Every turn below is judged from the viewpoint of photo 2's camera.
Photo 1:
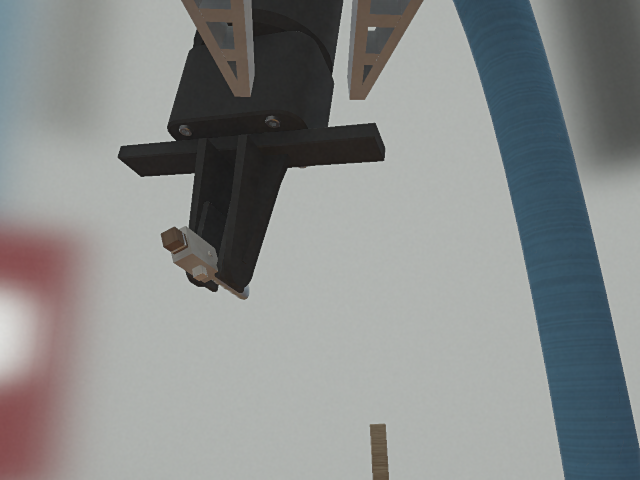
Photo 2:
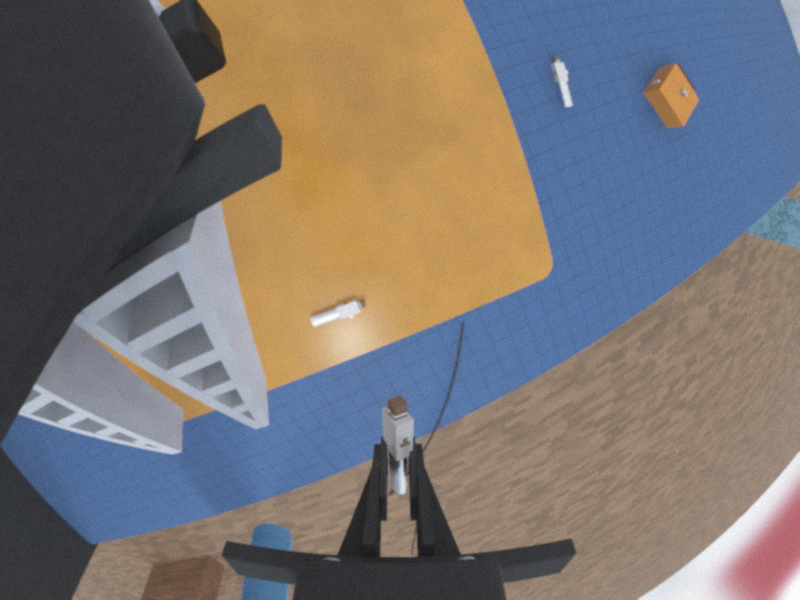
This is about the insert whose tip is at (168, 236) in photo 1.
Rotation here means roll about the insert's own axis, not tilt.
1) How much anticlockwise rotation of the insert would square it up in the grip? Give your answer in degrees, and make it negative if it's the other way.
-28
